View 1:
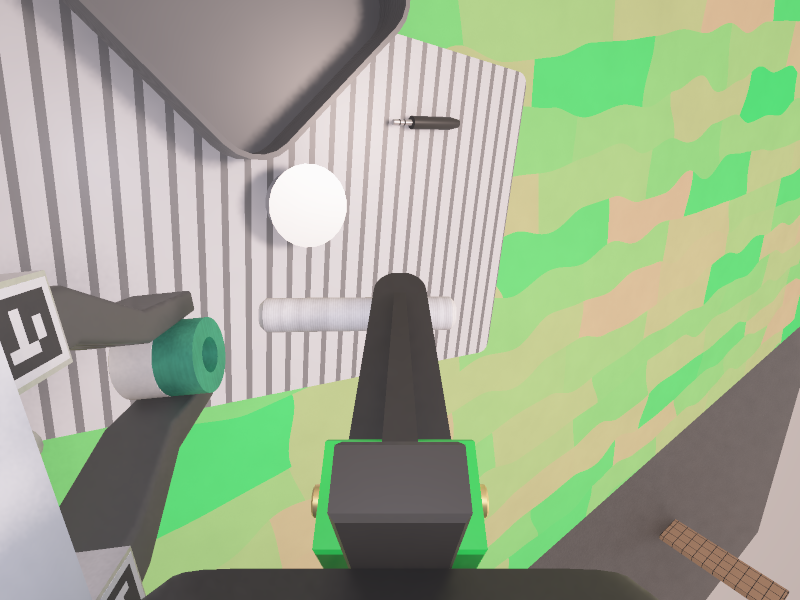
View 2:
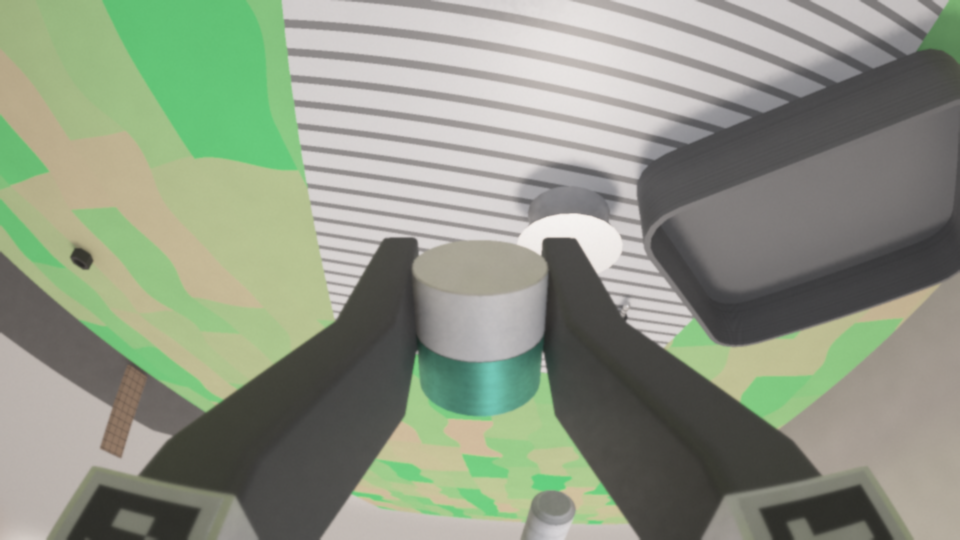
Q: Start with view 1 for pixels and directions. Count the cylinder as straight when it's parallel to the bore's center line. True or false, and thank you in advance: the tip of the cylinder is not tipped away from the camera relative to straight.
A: True

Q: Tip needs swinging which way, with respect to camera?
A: Away from the camera.

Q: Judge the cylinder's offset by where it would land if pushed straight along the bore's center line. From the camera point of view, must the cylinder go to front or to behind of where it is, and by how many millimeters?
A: To behind, 18 mm

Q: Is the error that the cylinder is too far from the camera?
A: No

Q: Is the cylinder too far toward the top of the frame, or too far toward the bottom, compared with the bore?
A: Too far toward the top

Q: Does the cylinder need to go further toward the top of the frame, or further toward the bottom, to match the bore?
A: Further toward the bottom

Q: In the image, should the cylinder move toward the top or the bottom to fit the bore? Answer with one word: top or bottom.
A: bottom

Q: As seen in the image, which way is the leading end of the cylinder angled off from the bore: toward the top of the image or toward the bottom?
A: top

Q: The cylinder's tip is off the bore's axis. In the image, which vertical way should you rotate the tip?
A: Down

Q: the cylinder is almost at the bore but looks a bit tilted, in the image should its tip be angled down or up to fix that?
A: its tip should be angled down.
